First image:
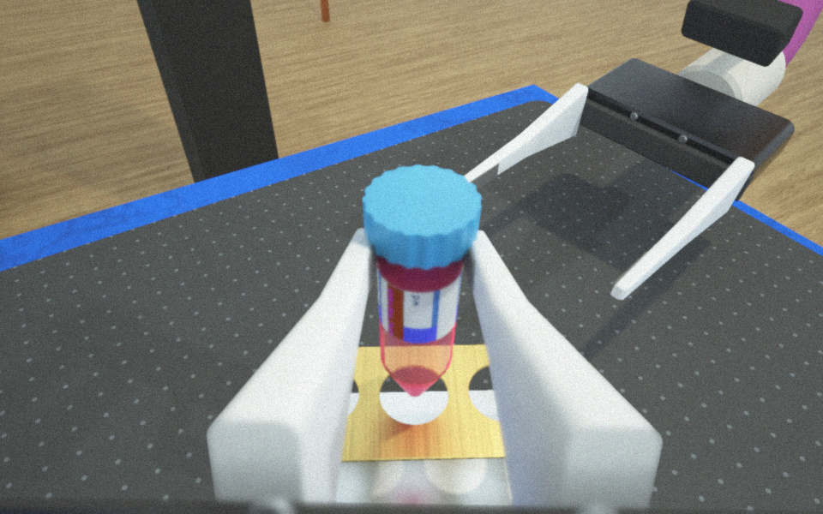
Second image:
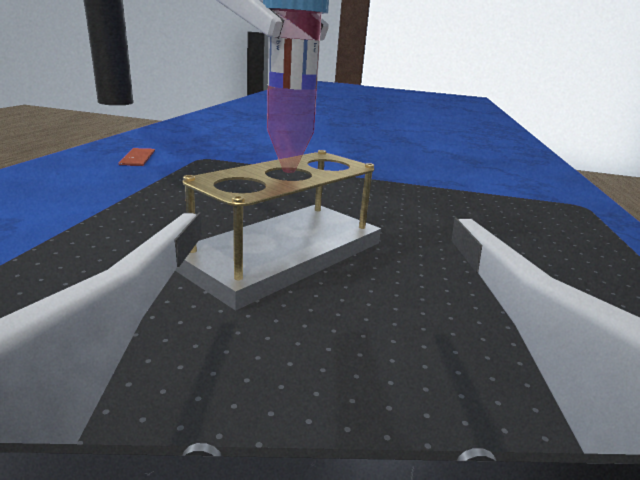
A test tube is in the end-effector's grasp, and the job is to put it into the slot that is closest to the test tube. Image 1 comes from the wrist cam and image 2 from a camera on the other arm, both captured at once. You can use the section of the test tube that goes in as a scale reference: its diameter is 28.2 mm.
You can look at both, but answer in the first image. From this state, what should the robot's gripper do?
It's lined up and straight, so guide it straight in.
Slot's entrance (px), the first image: (413, 393)
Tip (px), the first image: (414, 390)
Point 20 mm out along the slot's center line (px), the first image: (414, 365)
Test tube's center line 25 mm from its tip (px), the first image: (416, 354)
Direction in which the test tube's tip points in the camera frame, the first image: [-0.02, 0.73, 0.68]
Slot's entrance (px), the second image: (288, 173)
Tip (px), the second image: (288, 171)
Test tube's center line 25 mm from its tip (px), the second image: (290, 130)
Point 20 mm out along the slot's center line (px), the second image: (290, 141)
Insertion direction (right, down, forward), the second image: [-0.07, 0.91, 0.41]
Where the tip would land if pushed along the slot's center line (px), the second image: (288, 174)
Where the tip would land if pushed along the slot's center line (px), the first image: (414, 392)
